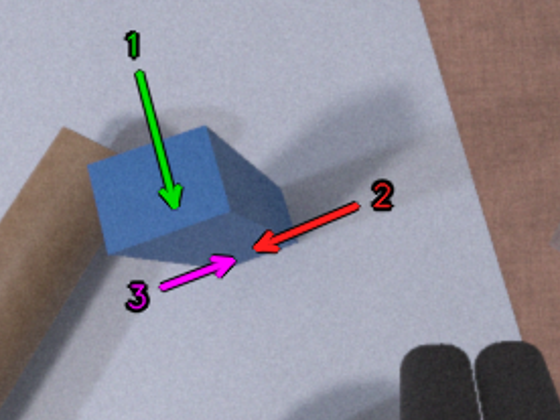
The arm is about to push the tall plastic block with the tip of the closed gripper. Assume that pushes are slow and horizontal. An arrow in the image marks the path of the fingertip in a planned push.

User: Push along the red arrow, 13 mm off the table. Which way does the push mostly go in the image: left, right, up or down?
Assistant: left

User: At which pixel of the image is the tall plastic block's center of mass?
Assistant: [217, 212]

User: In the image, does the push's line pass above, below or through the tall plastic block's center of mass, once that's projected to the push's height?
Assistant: Below it

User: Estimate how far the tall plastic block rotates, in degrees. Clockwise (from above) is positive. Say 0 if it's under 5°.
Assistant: 58
